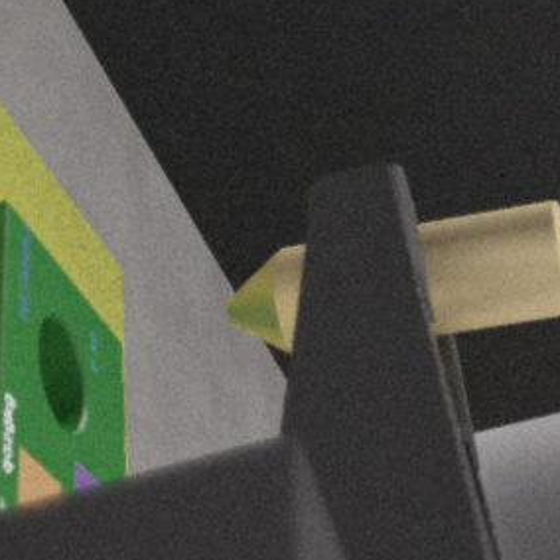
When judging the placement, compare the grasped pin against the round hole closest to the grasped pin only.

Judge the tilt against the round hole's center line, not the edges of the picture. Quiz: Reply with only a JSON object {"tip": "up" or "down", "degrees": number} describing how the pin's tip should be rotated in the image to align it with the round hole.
{"tip": "down", "degrees": 4}

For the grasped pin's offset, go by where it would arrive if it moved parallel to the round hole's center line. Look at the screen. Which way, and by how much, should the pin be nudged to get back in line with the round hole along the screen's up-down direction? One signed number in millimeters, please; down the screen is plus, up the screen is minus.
+2.3 mm

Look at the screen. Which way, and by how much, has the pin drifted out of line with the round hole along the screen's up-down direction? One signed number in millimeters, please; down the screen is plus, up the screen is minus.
-2.3 mm

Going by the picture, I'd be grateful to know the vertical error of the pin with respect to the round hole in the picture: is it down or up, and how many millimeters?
Up, 2.3 mm

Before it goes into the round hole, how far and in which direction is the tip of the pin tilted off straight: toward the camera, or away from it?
7° away from the camera

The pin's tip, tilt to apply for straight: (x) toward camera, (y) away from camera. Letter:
x
